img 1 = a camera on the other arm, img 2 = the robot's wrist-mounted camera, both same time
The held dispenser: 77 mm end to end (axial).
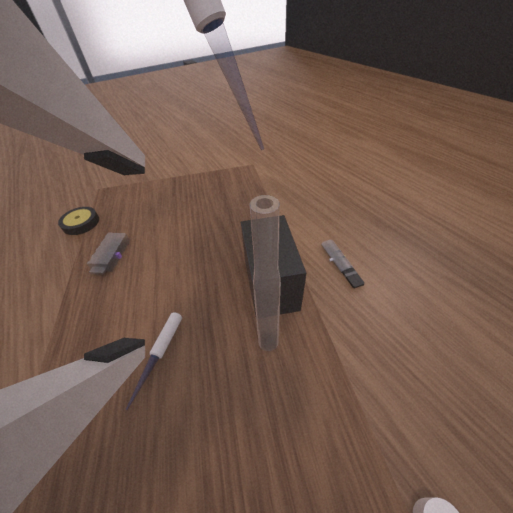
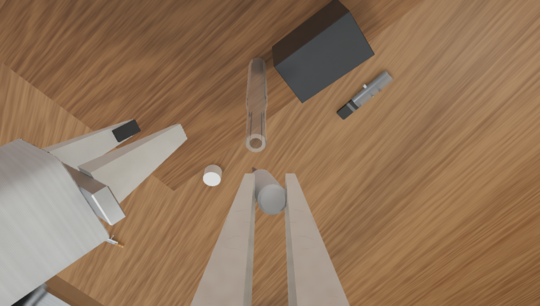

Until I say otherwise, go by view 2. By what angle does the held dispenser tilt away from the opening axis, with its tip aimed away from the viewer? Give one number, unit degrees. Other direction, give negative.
29

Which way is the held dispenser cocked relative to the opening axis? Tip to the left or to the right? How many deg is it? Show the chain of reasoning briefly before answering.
Tip at (253, 168)
50 mm back along its center line: (263, 184)
If it were straight, that would be at (251, 236)
The difference has a component of 10.9 px to the right
At about 2.36 px/mm, that's 10.9 / 2.36 = 4.6 mm
Its tail end leans asin(4.6 / 50) = 5° that way, so its tip points to the left
Final answer: Left, 5°
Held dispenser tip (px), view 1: (262, 149)
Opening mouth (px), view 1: (264, 203)
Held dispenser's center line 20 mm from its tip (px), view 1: (239, 91)
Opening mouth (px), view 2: (255, 143)
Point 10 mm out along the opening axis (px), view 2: (255, 152)
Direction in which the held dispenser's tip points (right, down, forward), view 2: [-0.14, -0.09, 0.99]
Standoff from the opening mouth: 25.3 mm
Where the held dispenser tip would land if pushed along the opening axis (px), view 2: (253, 144)
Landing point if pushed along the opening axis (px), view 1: (264, 205)

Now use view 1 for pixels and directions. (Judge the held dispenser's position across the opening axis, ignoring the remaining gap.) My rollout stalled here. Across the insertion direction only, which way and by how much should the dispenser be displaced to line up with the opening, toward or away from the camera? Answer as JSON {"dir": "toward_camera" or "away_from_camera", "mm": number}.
{"dir": "away_from_camera", "mm": 1.3}

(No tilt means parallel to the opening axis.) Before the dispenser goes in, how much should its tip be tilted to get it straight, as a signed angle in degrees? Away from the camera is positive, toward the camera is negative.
+20°

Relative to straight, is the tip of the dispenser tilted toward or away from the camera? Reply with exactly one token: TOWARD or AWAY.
TOWARD
